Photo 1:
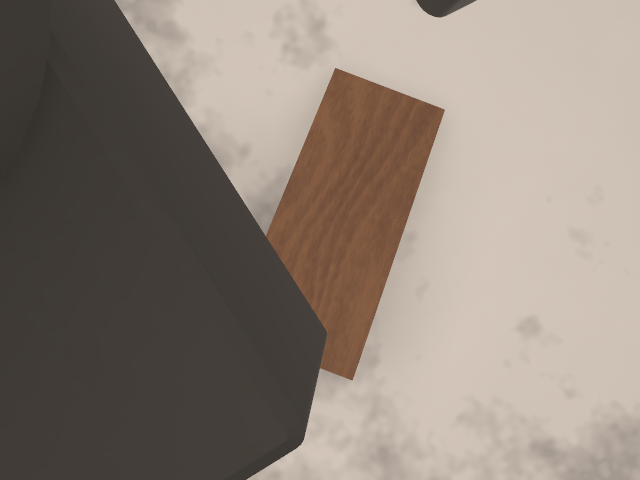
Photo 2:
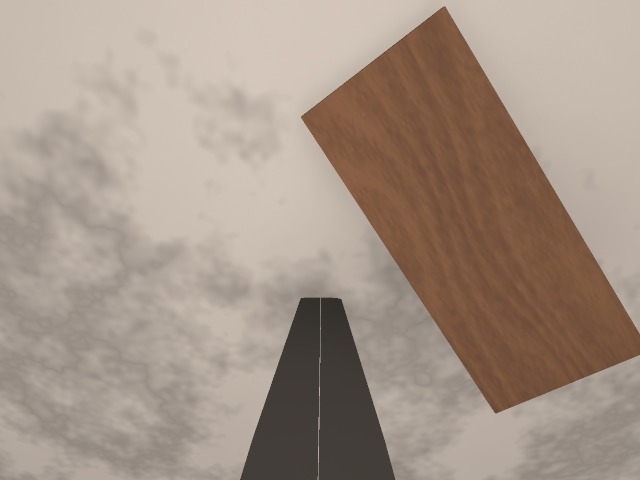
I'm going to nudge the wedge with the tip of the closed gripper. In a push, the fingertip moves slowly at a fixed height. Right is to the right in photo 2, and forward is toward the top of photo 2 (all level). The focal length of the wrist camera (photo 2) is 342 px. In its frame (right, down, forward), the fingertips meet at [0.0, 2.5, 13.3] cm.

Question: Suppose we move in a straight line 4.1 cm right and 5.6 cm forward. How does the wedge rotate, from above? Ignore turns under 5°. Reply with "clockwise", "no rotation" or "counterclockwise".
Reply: clockwise
